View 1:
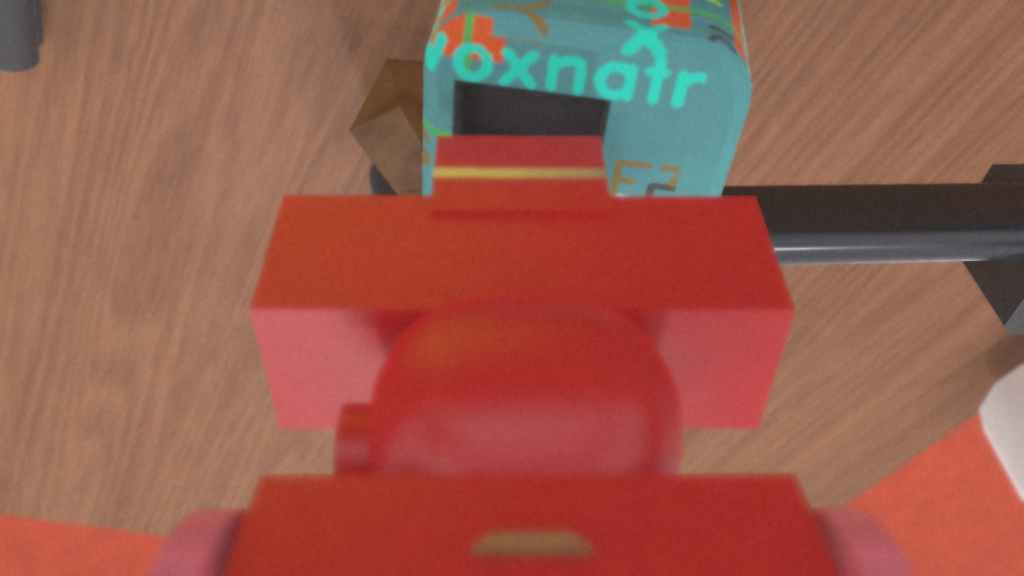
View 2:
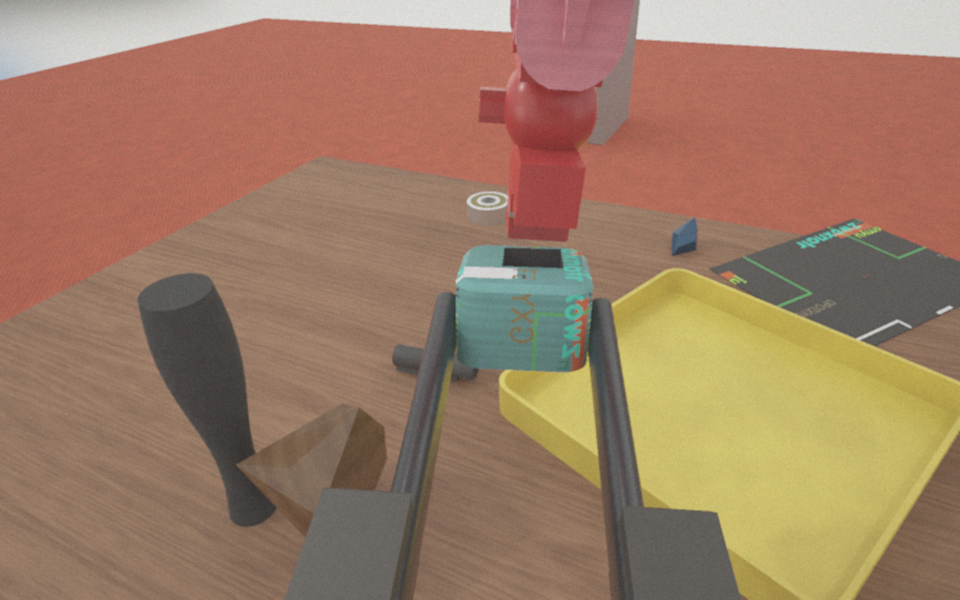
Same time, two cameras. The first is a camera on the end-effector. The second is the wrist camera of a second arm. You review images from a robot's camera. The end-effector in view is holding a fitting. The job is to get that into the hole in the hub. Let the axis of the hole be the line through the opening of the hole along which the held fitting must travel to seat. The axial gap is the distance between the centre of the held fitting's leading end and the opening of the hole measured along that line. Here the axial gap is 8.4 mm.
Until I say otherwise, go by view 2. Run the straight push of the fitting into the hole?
Not yet. Swing the fitting's tail end 3.8° to the left and 6.4° away from the viewer, pivoting on its tip. Roll it 4.2° clockwise, as seen from its tail end. Then push it straight in.
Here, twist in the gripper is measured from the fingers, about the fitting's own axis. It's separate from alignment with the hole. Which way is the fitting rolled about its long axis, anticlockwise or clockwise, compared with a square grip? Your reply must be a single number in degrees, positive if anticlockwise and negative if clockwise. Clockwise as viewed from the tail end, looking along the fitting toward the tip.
0.0
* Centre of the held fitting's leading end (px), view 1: [517, 197]
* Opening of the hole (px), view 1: [525, 153]
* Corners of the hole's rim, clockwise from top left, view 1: [454, 79], [611, 100], [588, 218], [449, 200]
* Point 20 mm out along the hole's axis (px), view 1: [505, 277]
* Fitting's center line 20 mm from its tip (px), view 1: [520, 331]
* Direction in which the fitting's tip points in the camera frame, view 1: [-0.01, -0.67, 0.74]
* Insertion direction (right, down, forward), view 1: [0.11, -0.71, 0.70]
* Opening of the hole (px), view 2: [532, 257]
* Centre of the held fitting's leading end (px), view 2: [535, 229]
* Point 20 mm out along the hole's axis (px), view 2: [535, 188]
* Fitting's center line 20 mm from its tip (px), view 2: [543, 159]
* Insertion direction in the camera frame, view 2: [-0.01, 0.92, 0.39]
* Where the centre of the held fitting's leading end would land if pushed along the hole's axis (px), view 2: [534, 257]
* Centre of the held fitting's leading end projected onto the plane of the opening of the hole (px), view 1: [525, 150]
